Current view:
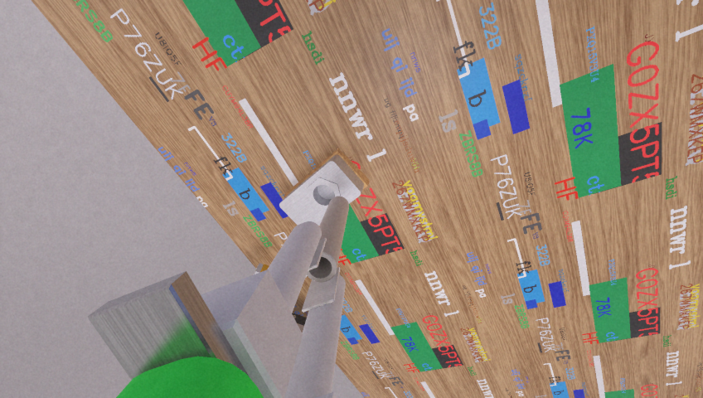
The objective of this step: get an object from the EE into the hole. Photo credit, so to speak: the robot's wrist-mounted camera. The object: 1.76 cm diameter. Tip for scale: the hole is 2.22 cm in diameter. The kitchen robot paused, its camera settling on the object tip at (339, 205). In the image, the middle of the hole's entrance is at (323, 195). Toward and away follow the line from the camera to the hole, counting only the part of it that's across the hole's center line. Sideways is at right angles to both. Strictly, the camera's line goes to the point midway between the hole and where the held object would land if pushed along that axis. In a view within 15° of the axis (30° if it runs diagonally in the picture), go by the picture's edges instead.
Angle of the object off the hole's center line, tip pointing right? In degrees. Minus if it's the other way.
-2

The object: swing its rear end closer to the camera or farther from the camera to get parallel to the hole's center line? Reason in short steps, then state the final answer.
If it were straight, the object would be seen about 30° from end-on
It's seen about 17° from end-on
Its rear end leans 30 - 17 = 13° closer to the camera, so its tip points farther from the camera
=> farther

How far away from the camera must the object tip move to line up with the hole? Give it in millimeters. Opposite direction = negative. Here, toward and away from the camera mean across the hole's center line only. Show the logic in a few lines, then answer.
Tip at (339, 205), hole at (323, 195)
Gap along the axis ≈ 32.3 mm
Pushed straight in, it lands at (347, 190)
Its miss has a component of 15.9 px closer to the camera
Scale that way ≈ 0.91 px/mm
Offset = 15.9 / 0.91 = 17.5 mm
=> 17.5
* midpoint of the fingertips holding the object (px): (319, 258)
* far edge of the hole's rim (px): (318, 203)
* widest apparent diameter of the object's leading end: 20 px
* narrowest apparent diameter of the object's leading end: 19 px
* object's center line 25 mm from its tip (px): (336, 214)
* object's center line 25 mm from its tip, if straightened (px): (331, 219)
